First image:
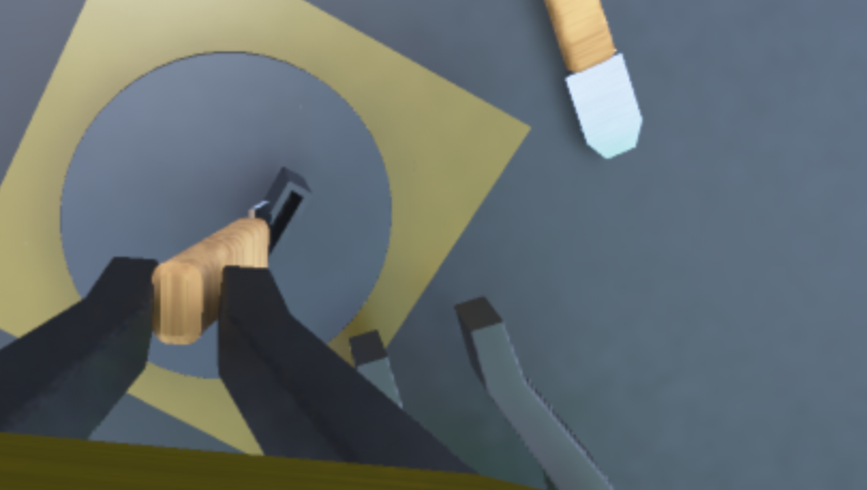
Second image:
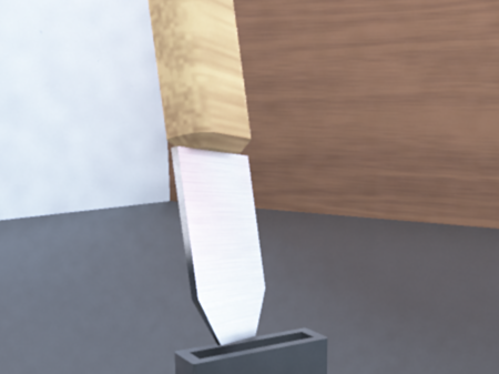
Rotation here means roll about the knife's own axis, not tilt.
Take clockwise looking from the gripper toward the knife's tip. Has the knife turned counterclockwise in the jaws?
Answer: yes
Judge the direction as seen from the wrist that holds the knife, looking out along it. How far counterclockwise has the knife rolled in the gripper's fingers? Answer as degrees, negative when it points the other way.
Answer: 4
